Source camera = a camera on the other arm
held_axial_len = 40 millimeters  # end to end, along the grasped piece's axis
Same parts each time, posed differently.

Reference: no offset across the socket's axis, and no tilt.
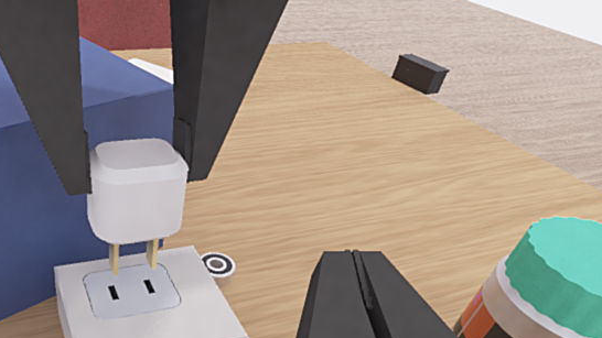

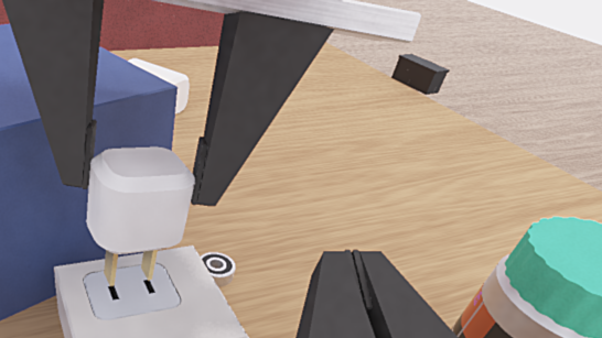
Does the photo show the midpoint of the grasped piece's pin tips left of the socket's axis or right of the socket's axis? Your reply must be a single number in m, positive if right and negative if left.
-0.0014

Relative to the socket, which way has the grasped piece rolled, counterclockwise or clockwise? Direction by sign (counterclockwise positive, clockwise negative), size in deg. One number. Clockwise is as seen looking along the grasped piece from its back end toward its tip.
3.9

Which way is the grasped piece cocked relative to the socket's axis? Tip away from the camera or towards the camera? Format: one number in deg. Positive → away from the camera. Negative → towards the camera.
-1.6

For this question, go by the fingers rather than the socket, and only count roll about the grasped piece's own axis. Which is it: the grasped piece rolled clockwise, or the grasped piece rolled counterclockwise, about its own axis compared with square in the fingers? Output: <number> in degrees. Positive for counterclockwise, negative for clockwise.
23.7

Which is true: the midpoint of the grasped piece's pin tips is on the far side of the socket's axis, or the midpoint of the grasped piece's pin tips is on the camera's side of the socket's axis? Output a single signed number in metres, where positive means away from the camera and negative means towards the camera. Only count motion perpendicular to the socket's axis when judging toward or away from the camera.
-0.0053

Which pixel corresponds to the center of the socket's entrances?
(131,289)

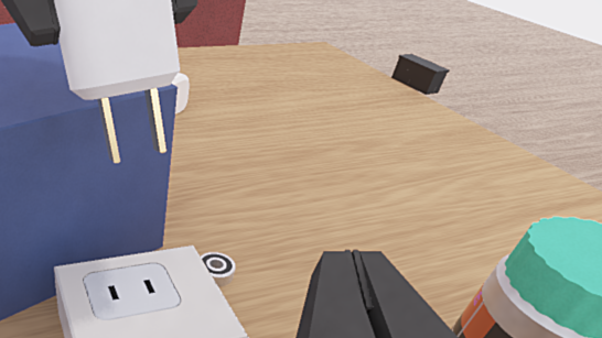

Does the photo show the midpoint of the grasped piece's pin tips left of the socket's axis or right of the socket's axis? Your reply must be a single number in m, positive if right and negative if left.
0.0001

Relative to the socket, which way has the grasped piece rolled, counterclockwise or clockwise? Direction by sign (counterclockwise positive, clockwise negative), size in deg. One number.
0.0

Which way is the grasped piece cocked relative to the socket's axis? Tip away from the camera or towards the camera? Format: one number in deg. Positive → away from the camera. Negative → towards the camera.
-17.6

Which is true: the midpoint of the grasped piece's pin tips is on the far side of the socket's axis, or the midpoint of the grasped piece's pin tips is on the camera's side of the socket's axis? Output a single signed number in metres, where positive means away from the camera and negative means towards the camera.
-0.0017

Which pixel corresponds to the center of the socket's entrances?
(131,289)

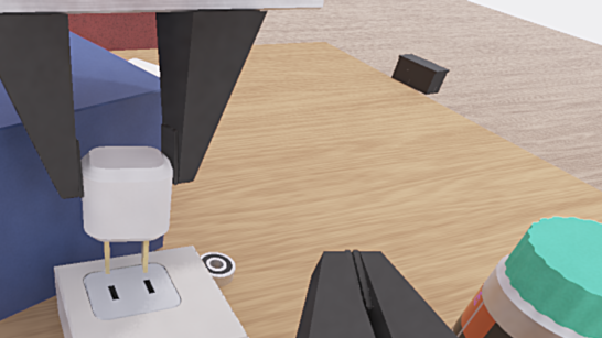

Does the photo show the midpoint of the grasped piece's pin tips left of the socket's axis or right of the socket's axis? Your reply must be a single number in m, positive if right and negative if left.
-0.0022

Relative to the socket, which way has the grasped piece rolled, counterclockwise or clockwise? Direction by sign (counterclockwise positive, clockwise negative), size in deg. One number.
-11.4

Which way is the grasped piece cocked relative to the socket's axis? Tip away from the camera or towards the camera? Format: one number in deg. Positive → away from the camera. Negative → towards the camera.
-4.4

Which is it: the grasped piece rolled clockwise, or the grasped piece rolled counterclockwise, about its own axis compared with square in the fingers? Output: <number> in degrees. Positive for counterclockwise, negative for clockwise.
-13.2

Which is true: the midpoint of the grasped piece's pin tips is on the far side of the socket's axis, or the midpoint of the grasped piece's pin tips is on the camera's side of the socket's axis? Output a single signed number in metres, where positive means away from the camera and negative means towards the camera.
0.0058

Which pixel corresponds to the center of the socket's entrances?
(131,289)

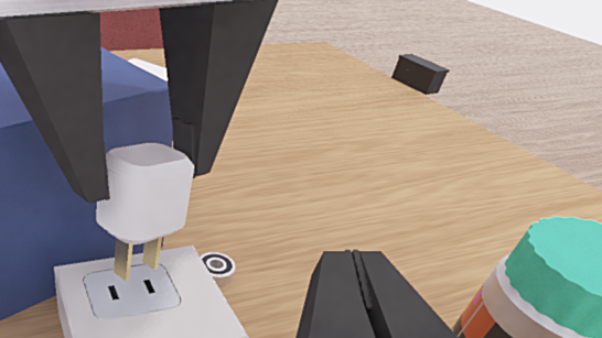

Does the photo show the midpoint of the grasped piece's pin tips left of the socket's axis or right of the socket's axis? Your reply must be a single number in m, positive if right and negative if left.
0.0012

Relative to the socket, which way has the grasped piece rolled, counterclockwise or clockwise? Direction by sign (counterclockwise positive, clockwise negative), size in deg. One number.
23.7

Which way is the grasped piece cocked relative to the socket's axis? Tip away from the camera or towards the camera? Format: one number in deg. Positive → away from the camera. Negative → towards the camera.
-9.1

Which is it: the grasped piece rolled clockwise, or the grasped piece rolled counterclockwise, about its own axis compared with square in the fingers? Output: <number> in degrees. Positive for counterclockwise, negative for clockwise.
11.9

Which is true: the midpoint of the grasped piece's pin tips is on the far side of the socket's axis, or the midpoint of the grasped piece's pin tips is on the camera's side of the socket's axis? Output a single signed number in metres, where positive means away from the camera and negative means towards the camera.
0.0024

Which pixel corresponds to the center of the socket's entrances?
(131,289)

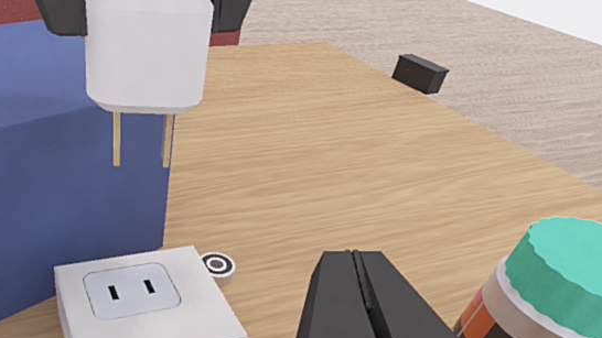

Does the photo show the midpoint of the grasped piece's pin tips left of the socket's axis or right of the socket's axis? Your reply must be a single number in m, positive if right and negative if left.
0.0011

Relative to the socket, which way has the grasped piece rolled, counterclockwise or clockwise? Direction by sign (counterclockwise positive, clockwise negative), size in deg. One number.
-14.0

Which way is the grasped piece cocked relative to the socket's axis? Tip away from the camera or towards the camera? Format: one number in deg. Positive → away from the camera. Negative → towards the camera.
0.0

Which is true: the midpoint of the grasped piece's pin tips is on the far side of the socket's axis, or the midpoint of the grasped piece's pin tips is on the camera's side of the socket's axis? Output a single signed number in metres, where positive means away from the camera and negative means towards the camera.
-0.0046

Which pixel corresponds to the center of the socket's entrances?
(131,289)

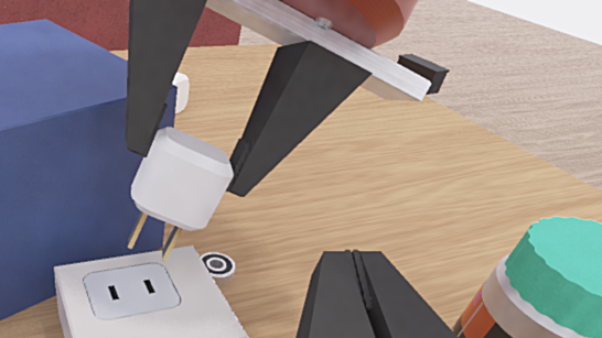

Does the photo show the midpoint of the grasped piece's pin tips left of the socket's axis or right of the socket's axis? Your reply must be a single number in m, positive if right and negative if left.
0.0045

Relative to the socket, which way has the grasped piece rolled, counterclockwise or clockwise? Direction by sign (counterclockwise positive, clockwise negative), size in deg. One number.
-20.5

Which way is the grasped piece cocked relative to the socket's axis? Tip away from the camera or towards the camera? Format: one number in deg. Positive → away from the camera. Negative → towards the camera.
-8.8

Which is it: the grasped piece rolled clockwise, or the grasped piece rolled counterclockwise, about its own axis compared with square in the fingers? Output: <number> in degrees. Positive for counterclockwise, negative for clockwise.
-1.4

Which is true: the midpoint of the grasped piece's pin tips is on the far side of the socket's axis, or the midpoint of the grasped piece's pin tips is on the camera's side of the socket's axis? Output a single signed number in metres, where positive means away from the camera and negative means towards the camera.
0.0120

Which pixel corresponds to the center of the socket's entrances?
(131,289)

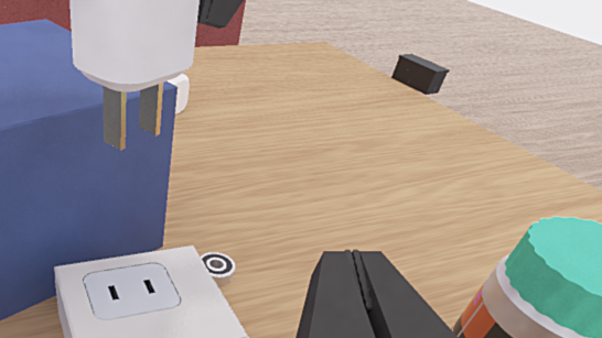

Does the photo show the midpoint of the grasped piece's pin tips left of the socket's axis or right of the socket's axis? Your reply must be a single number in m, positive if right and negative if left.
-0.0014

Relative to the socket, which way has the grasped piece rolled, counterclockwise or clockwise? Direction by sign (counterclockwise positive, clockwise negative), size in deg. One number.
28.7

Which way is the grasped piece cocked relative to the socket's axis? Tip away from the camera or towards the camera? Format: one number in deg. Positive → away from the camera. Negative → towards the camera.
0.1

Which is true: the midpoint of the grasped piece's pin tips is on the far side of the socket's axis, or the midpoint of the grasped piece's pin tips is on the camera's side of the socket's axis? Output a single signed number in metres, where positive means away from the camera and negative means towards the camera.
-0.0016

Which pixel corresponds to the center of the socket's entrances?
(131,289)
